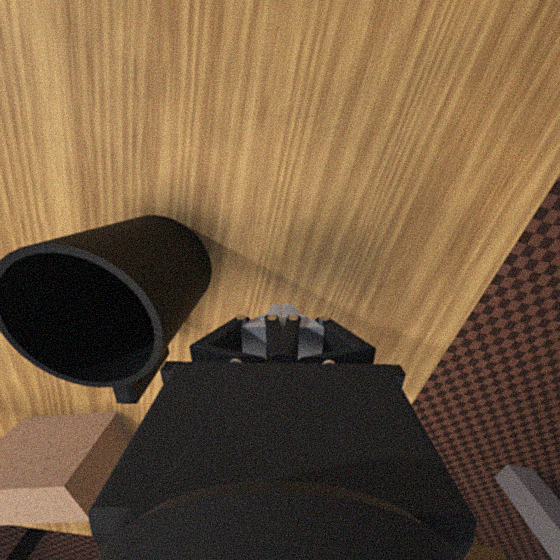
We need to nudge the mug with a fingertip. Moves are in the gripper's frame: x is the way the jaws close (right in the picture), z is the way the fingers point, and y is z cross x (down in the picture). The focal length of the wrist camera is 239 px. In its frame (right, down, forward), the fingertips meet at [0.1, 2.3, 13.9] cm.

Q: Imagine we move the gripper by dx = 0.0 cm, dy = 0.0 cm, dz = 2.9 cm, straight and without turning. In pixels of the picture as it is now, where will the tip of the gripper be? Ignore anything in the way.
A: [282, 297]

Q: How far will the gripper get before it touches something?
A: All the way

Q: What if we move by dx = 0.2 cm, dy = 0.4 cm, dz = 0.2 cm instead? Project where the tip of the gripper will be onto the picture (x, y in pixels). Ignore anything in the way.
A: [285, 323]

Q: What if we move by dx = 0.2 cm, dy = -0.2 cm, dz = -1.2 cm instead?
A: [285, 328]
